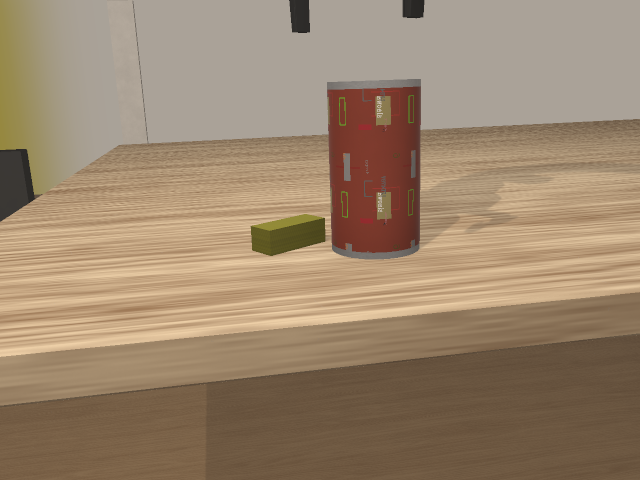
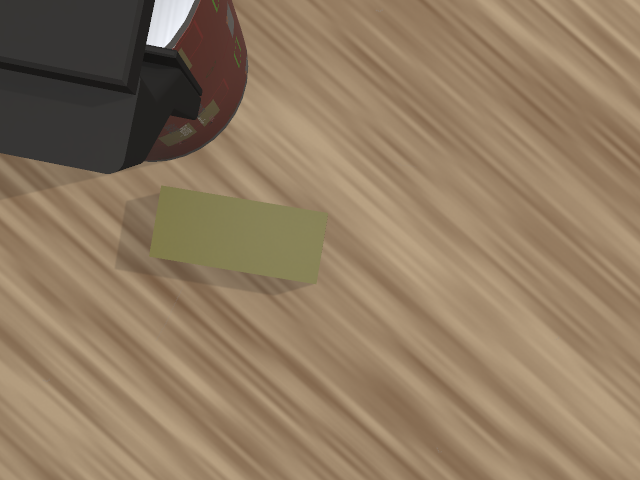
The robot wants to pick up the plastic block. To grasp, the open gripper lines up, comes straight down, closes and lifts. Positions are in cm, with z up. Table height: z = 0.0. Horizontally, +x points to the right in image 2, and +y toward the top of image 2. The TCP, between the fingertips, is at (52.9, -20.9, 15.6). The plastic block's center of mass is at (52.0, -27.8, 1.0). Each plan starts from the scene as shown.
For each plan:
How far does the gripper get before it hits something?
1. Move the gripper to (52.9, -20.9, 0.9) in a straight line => About 9.7 cm
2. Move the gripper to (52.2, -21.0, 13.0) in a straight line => All the way
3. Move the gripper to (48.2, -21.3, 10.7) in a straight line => All the way
